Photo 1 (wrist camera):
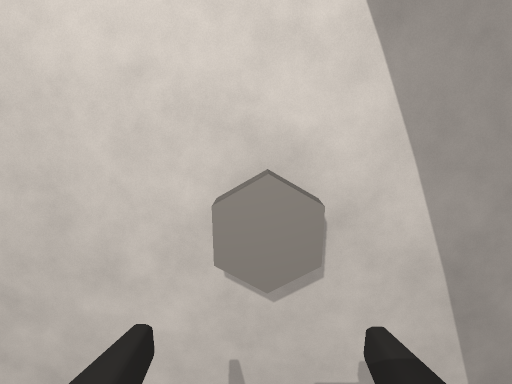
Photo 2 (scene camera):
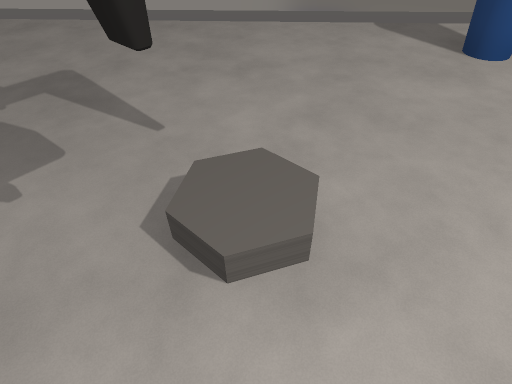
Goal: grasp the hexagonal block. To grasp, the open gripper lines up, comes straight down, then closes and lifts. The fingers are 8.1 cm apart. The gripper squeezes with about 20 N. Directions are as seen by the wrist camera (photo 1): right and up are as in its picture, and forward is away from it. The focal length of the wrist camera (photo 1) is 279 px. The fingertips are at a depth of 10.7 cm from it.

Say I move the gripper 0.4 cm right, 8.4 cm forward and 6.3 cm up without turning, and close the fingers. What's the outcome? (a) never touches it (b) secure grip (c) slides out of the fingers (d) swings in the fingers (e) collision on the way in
c

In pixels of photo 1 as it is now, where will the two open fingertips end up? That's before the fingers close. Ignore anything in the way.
(205, 182) and (323, 183)
